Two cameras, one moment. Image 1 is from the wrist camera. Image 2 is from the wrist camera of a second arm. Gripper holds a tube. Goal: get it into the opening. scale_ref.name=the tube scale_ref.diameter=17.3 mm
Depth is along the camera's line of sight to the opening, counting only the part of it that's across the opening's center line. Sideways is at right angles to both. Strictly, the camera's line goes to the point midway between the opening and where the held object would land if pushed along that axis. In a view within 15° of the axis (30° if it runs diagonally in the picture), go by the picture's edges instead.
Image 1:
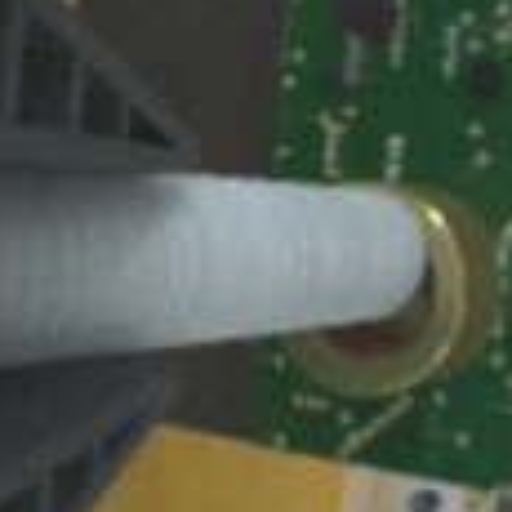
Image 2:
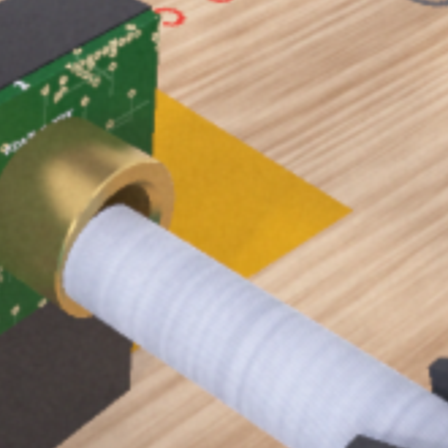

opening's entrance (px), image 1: (362, 288)
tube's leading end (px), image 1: (364, 255)
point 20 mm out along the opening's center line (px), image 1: (292, 294)
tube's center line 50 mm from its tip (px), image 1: (151, 260)
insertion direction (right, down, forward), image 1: [0.48, 0.00, 0.88]
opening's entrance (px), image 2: (118, 239)
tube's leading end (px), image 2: (100, 253)
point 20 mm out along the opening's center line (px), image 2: (213, 299)
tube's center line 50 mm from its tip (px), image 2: (359, 420)
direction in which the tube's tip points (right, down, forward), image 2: [-0.72, -0.36, 0.59]
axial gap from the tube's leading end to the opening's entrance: 0.02 cm
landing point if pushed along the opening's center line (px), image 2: (100, 252)
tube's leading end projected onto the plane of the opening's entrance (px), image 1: (364, 255)

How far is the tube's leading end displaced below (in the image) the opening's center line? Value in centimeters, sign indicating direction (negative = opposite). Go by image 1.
-0.45

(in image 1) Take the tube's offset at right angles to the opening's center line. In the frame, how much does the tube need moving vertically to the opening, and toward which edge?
4.5 mm, toward the bottom edge

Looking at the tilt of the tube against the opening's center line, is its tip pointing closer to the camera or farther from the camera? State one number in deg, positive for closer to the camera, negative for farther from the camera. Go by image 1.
0

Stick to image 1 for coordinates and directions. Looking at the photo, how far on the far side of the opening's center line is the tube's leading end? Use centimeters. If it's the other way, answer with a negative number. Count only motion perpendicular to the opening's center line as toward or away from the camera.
-0.07
